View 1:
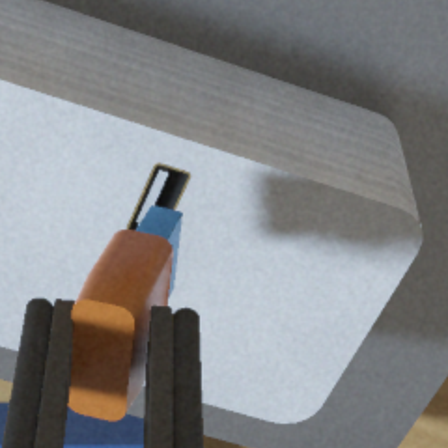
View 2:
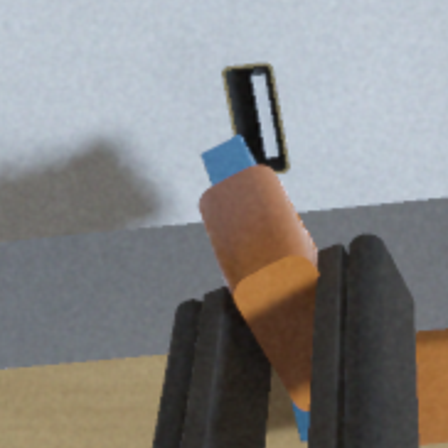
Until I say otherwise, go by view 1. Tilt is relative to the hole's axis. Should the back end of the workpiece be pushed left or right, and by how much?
Right, 14.0°
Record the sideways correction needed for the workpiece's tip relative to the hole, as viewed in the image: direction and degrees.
Left, 14.0°
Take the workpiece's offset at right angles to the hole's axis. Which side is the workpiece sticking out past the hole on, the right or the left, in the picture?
right
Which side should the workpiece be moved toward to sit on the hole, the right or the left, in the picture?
left
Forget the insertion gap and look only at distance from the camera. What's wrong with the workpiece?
Too close to the camera.
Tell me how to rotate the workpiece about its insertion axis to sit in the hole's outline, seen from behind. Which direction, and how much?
Clockwise, 16.1 degrees
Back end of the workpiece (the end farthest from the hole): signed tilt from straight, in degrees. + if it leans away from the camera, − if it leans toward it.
-9.4°
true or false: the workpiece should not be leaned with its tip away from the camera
true
